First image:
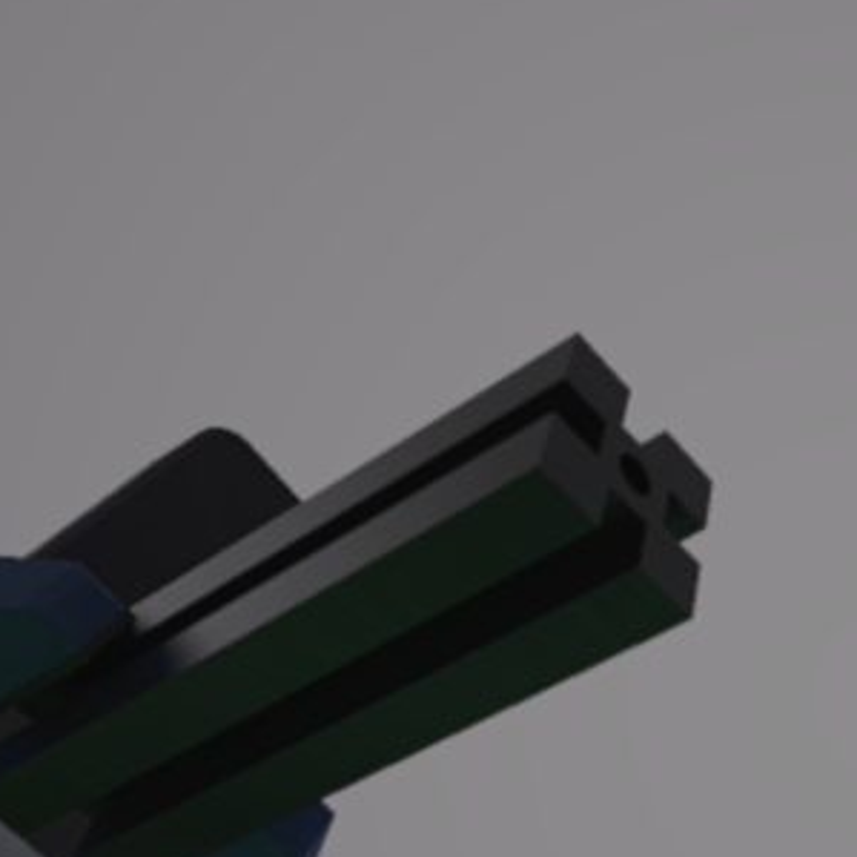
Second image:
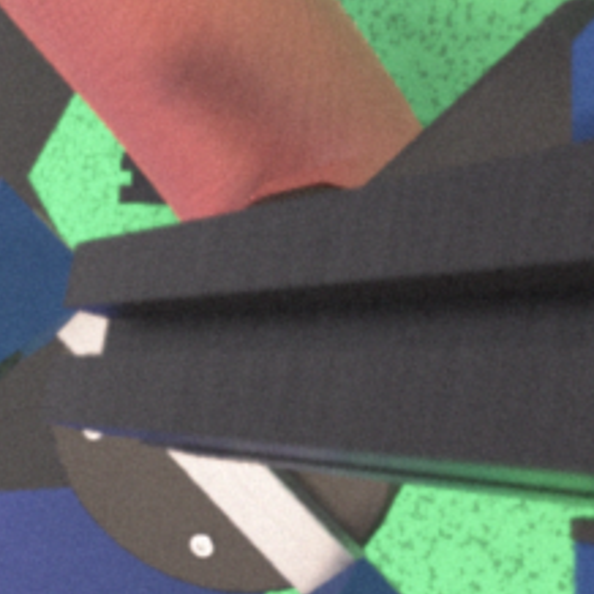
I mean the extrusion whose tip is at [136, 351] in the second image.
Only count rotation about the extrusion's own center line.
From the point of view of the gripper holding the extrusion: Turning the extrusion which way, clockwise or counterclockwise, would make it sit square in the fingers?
Counterclockwise

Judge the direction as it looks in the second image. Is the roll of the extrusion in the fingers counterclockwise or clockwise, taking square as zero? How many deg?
Clockwise, 13°

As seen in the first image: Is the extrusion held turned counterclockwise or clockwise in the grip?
Counterclockwise
